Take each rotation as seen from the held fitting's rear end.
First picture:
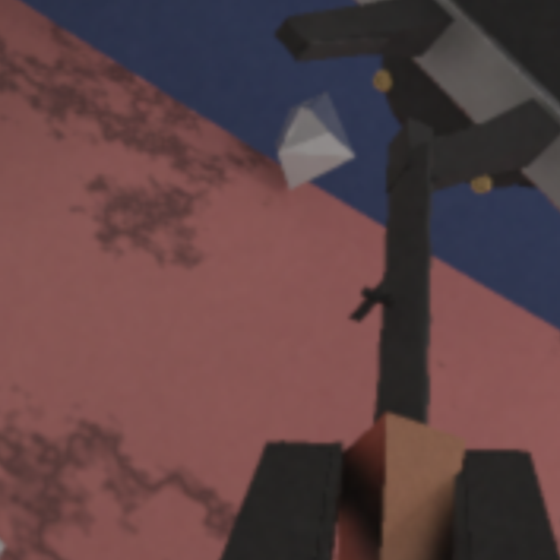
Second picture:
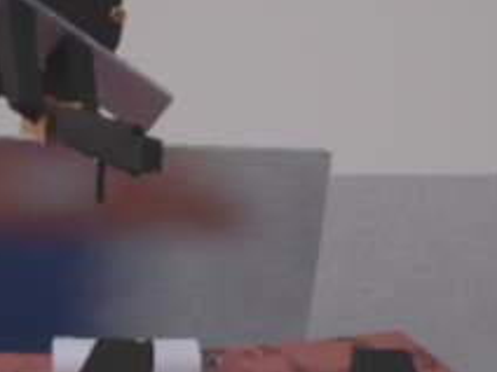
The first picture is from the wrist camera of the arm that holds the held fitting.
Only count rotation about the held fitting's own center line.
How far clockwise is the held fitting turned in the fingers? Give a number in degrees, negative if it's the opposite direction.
29

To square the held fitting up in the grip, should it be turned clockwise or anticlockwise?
Anticlockwise

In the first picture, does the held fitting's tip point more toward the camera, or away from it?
Away
